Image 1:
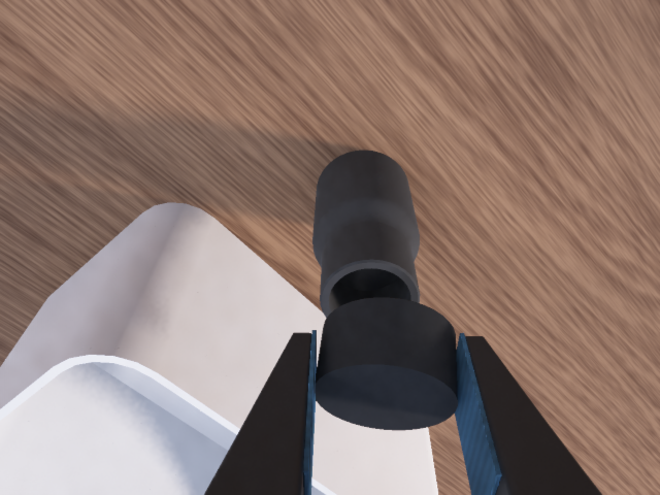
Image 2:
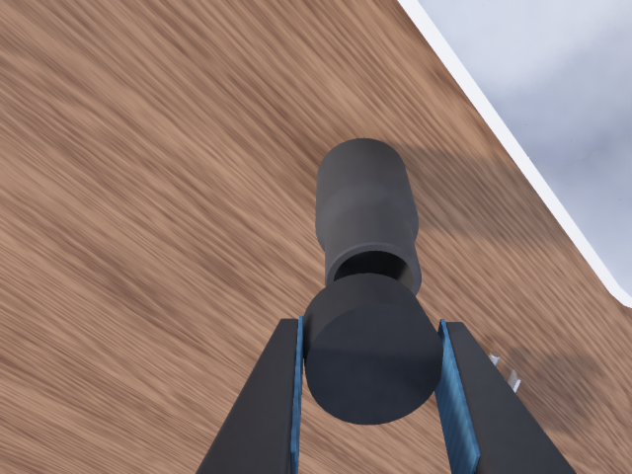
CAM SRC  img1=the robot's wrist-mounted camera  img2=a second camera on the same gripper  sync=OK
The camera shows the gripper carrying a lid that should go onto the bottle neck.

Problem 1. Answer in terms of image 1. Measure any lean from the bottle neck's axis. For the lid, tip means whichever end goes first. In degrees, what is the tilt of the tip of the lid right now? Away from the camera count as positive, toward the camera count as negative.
-14°
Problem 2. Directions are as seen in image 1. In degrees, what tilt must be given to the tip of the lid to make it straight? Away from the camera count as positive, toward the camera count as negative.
+14°
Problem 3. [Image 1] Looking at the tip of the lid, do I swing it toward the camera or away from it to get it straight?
Away
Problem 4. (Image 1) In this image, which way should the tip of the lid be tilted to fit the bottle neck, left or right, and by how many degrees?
Left, 8 degrees
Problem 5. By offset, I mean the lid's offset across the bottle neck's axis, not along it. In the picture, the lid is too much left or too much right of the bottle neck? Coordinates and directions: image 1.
Too much right
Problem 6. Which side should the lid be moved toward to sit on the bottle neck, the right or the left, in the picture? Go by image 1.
left
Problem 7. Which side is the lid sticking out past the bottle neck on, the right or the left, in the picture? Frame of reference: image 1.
right
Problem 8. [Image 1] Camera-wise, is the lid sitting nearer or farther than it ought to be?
nearer
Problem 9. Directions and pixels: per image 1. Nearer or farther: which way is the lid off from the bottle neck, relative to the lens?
Nearer
